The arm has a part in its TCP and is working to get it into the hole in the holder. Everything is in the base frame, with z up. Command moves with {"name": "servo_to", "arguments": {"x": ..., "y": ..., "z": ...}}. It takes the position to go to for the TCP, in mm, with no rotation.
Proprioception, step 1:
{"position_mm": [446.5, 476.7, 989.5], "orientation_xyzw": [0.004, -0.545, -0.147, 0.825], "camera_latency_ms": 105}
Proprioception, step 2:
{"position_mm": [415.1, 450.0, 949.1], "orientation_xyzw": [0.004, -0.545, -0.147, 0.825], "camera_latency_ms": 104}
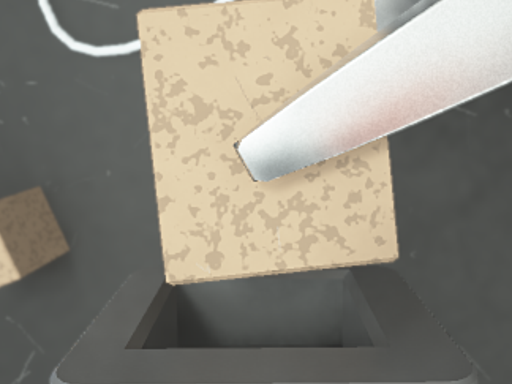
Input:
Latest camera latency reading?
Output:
104 ms
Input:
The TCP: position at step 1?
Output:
[446.5, 476.7, 989.5]
